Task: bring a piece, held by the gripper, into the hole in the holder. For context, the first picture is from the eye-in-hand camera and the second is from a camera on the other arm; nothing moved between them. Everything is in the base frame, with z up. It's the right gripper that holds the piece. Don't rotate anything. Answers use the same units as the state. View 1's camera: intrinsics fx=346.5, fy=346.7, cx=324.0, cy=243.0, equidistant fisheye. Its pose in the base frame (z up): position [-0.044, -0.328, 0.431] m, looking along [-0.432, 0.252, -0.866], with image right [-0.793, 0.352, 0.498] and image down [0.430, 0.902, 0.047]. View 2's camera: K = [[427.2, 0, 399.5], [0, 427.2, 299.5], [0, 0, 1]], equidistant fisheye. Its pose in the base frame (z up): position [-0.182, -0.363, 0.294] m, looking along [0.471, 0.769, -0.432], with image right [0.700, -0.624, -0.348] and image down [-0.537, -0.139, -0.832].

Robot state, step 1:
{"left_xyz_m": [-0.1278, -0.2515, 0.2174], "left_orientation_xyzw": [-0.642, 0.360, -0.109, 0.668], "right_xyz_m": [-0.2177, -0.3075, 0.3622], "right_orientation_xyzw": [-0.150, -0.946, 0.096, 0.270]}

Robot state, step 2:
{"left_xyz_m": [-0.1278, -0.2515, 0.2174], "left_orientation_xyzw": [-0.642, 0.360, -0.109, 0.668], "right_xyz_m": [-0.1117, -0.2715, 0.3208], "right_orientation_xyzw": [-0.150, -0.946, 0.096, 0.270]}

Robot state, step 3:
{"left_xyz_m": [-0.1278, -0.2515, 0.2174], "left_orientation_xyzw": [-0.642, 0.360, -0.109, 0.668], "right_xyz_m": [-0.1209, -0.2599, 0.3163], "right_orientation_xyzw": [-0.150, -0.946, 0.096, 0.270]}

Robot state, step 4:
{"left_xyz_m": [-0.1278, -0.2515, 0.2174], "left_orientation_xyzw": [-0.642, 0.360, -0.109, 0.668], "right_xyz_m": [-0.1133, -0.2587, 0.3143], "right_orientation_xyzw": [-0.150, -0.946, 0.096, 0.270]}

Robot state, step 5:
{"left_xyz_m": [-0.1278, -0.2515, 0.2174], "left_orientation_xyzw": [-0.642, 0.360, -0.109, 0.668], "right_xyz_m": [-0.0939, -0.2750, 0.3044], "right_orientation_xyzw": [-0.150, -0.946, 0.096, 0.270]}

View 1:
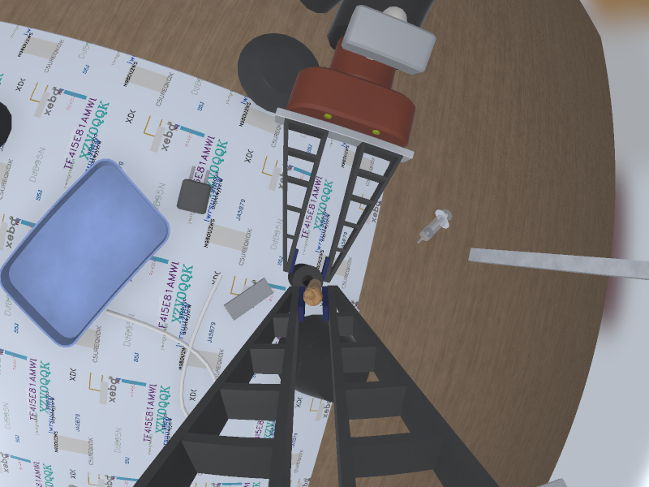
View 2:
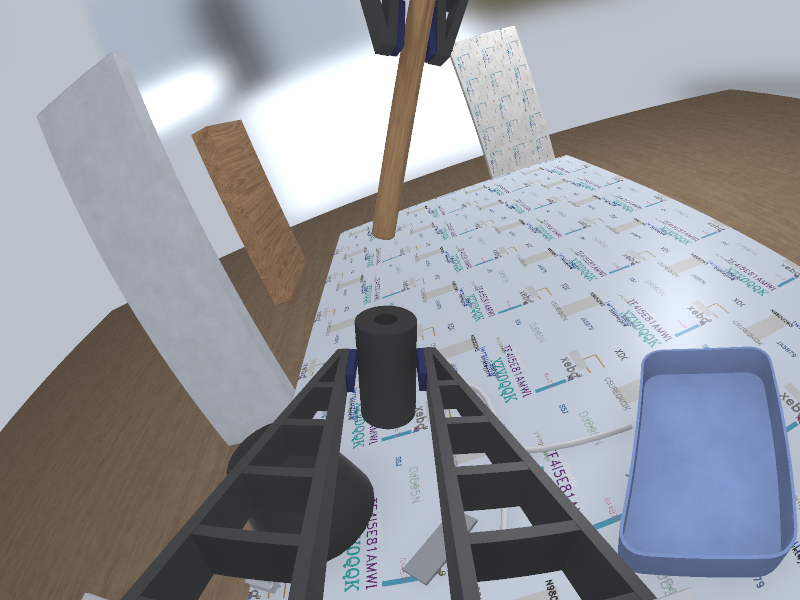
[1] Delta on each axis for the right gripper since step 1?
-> [0.1238, 0.0325, -0.0578]
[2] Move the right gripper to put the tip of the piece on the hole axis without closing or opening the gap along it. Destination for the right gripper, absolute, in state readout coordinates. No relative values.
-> [-0.0937, -0.2751, 0.3043]
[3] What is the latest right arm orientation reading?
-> [-0.150, -0.946, 0.096, 0.270]
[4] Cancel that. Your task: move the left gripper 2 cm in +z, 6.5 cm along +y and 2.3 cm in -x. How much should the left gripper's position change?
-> [-0.0230, 0.0650, 0.0200]
